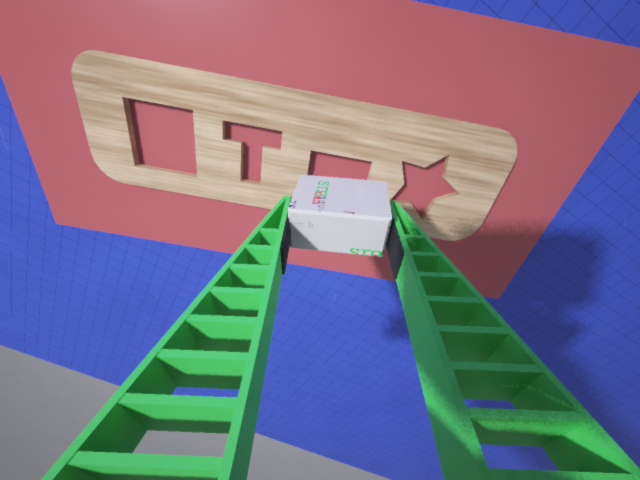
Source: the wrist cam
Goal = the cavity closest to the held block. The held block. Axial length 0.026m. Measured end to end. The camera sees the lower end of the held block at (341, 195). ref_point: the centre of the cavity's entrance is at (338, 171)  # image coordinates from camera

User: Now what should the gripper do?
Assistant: Tilt the held block's back end 3° right and 8° toward the camera, pivoting on its leading end. Roll it 7° clockwise, as seen from its back end. Shift the held block 1.0 mm left and 3.9 mm away from the camera. Then slide it straight in.
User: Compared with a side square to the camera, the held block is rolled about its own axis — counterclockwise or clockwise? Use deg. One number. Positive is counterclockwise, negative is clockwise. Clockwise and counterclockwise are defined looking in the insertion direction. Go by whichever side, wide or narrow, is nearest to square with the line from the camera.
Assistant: 0
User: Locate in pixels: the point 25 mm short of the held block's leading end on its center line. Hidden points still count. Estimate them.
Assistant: (337, 234)
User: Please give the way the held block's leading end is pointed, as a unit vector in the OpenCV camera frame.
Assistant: [0.11, -0.63, 0.77]
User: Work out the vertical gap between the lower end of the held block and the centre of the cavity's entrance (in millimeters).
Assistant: 44.3 mm
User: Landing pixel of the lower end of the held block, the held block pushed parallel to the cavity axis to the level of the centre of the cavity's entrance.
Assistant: (340, 164)
